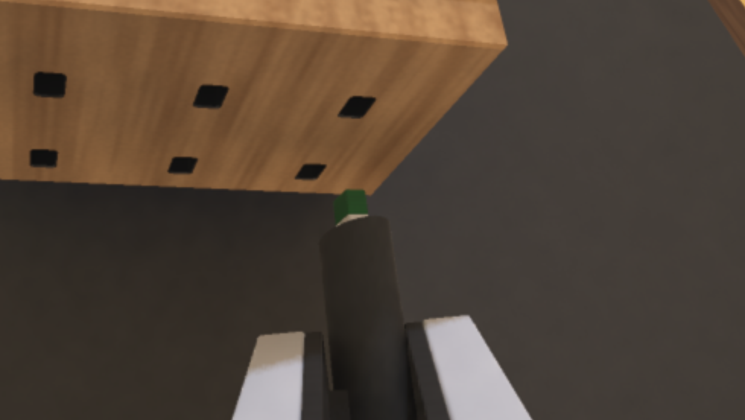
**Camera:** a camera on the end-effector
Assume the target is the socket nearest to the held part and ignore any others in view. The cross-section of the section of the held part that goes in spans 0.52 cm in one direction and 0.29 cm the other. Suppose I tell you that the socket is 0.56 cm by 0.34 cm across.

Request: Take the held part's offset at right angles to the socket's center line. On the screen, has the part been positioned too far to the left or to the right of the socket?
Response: It has been positioned too far to the left.
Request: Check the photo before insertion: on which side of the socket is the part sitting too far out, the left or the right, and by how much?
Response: The left, 2.6 mm
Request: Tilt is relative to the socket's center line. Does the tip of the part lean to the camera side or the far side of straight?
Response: It leans to the camera side, by 2°.
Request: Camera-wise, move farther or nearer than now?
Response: Nearer
